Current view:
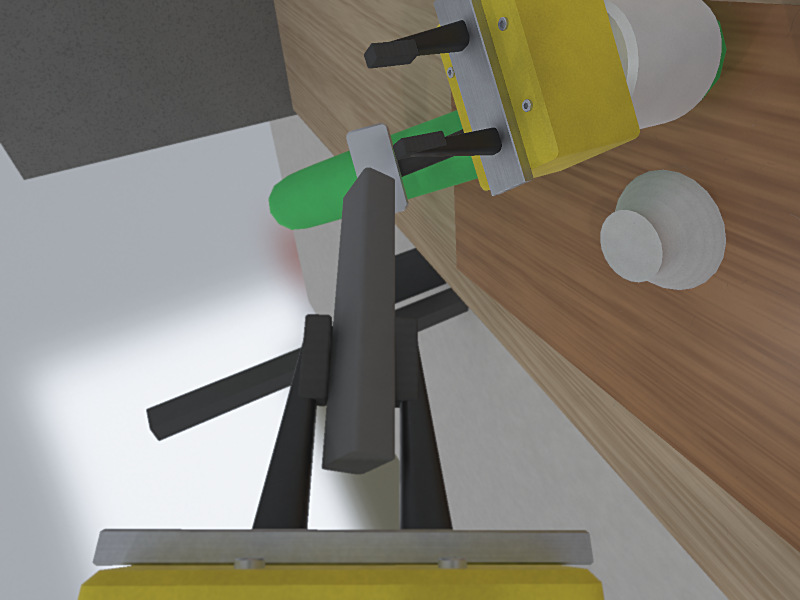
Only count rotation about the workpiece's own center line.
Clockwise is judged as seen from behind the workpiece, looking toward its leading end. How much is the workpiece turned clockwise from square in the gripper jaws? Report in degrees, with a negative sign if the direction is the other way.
+27
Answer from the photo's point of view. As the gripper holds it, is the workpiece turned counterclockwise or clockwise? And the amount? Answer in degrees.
clockwise, 27°
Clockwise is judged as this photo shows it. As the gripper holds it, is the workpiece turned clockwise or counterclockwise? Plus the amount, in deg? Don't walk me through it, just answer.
clockwise, 27°
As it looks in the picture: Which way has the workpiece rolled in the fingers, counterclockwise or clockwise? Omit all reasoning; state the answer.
clockwise
